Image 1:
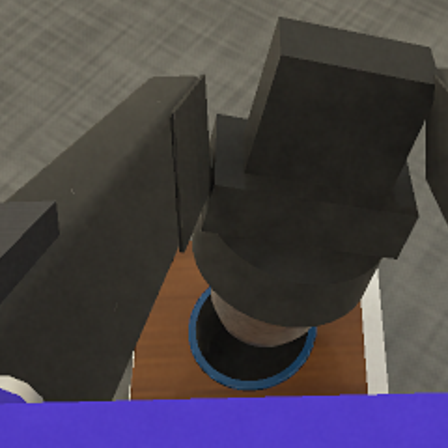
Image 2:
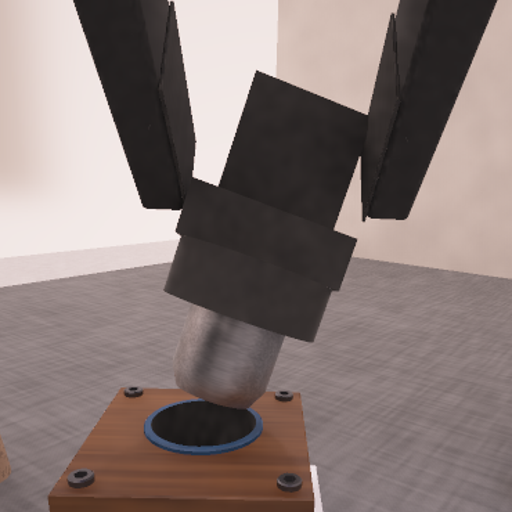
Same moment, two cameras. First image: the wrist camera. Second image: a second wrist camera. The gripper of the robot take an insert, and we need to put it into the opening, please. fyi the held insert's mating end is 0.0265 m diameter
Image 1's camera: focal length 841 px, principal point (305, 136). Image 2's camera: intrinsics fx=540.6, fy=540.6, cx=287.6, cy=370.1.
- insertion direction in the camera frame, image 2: [-0.04, 0.94, 0.35]
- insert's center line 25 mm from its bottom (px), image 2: (242, 307)
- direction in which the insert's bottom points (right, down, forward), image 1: [-0.27, 0.74, 0.62]
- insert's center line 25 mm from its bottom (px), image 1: (285, 244)
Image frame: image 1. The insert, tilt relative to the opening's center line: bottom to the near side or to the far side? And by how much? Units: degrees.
10 degrees to the near side
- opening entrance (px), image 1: (252, 325)
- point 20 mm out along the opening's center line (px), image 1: (245, 290)
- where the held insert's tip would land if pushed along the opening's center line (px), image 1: (261, 324)
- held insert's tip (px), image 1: (259, 311)
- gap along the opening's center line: 8.2 mm
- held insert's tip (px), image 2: (213, 394)
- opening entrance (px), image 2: (204, 421)
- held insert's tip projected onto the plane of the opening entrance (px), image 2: (213, 421)
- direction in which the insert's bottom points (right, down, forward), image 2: [-0.33, 0.94, 0.11]
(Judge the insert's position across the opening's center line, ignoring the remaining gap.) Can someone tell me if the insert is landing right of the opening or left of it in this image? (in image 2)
It's landing right of it.
